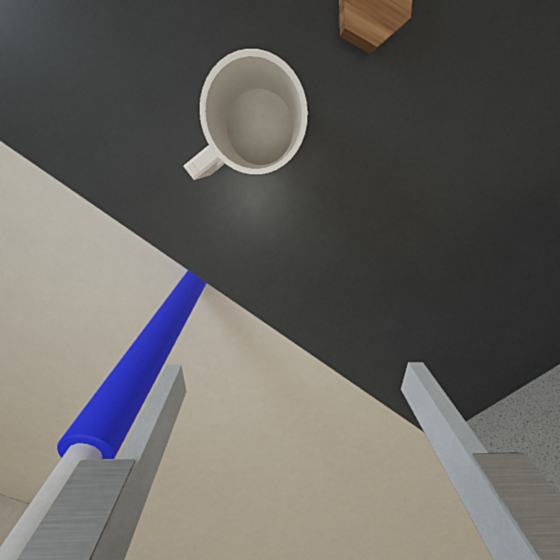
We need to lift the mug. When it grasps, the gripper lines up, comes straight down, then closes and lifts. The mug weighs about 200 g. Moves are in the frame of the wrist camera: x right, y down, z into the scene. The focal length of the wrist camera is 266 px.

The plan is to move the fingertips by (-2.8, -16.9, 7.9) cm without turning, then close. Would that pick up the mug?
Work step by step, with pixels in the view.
Open fingertips: (184, 121) and (320, 122)
Their height above the table: 6.1 cm
Way in: clear.
The fingers overlap it by 3.2 cm from their tips.
Width at the pads: 7.0 cm
Once gripped, the pads press on it head-on.
Weight: about 200 g
Center of mass: (252, 129), 0.7 cm horizontally from the middle of where it's gripped
The pads can hold that.
Answer: Yes

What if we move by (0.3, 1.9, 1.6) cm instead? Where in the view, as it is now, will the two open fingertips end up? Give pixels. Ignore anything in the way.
(201, 402) and (396, 400)

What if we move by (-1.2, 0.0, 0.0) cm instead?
(158, 378) and (379, 376)

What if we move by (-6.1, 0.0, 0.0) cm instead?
(55, 378) and (277, 376)

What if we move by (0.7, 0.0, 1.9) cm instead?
(210, 365) and (401, 363)

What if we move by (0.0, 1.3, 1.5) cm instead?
(194, 392) and (390, 390)

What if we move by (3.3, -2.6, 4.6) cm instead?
(260, 311) and (422, 310)

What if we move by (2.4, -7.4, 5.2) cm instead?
(247, 237) and (403, 238)

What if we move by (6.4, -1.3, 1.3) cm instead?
(316, 343) and (515, 342)
